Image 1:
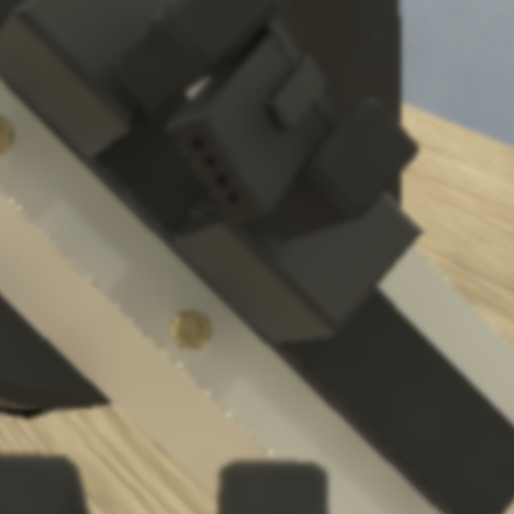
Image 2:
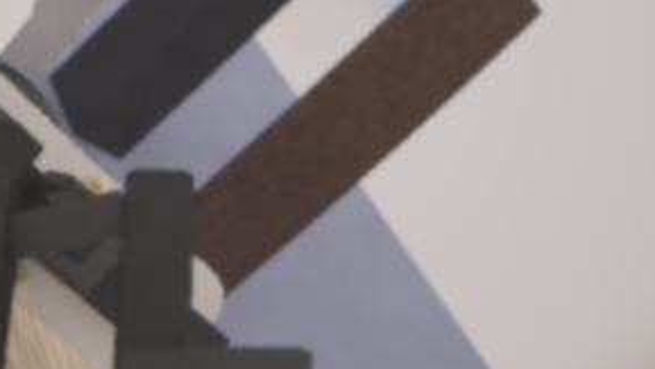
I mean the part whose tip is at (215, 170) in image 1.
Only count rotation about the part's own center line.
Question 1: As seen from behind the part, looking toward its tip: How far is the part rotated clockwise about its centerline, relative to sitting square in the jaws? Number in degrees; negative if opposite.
-15
